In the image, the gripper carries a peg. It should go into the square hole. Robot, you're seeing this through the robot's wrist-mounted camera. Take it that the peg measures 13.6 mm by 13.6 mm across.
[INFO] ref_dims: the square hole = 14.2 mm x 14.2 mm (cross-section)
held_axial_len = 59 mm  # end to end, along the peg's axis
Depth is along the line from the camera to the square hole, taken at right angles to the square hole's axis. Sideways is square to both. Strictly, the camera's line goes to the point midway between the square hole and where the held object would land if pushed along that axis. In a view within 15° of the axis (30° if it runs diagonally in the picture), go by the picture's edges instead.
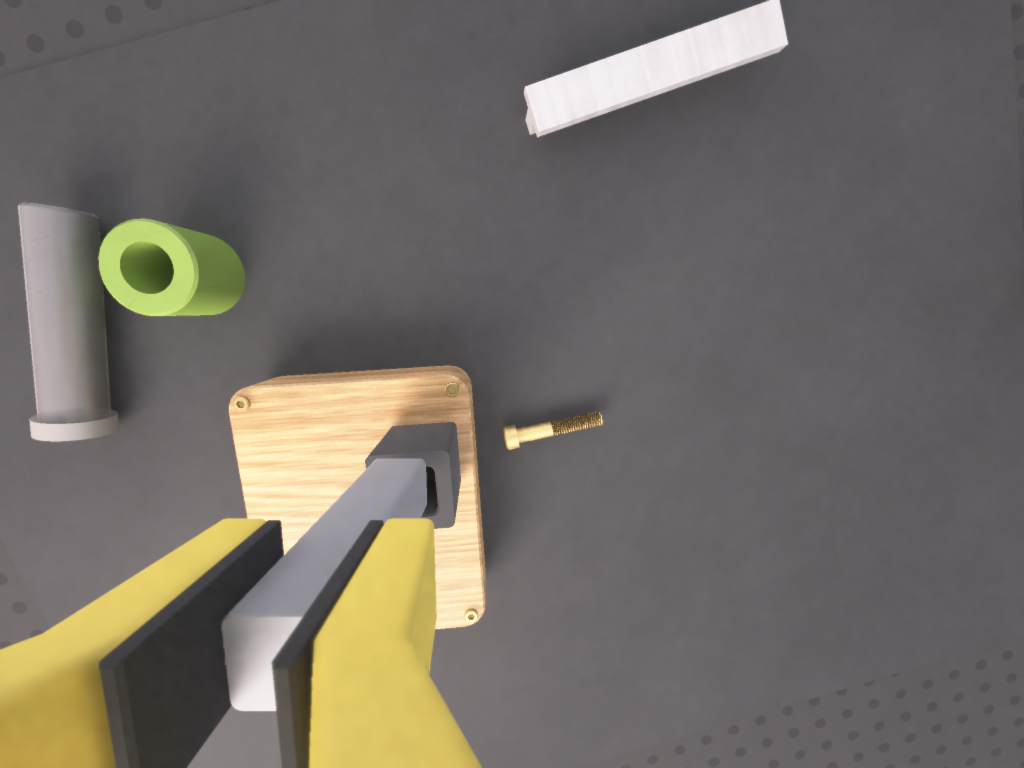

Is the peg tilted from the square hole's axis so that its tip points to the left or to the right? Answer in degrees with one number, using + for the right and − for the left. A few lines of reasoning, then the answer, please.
Tip at (400, 483)
10 mm back along its center line: (389, 499)
If it were straight, that would be at (392, 500)
The difference has a component of 2.6 px to the left
At about 4.29 px/mm, that's 2.6 / 4.29 = 0.6 mm
Its tail end leans asin(0.6 / 10) = 3° that way, so its tip points to the right
Final answer: 3

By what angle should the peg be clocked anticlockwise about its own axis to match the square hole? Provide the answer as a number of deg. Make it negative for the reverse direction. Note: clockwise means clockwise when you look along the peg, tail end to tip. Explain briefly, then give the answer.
Across its tip, its midline runs from (374, 483) to (426, 483)
Matched to the square hole, that would run from (374, 484) to (426, 481)
So it's rolled about 3° clockwise
Final answer: 3

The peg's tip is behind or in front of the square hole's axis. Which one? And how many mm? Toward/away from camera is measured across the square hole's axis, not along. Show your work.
Tip at (400, 483), square hole at (410, 492)
Gap along the axis ≈ 8.5 mm
Pushed straight in, it lands at (406, 471)
Its miss has a component of 18.3 px toward the viewer
Scale that way ≈ 3.41 px/mm
Offset = 18.3 / 3.41 = 5.4 mm
Final answer: In front, 5.4 mm

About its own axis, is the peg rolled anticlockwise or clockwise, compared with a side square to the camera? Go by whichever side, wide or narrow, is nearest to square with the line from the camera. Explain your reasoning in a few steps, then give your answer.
Across its tip, its midline runs from (374, 483) to (426, 483)
Square to the camera, that would run from (378, 469) to (422, 497)
So it's rolled about 34° anticlockwise
Final answer: Anticlockwise

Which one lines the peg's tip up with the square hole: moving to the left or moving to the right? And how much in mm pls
Right, 3.5 mm

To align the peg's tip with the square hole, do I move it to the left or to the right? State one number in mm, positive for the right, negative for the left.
3.5
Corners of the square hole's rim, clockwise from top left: (382, 470), (434, 466), (438, 514), (387, 518)
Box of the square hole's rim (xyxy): [382, 466, 438, 518]
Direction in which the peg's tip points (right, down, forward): [0.00, -0.16, 0.99]
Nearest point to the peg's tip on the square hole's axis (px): (405, 506)
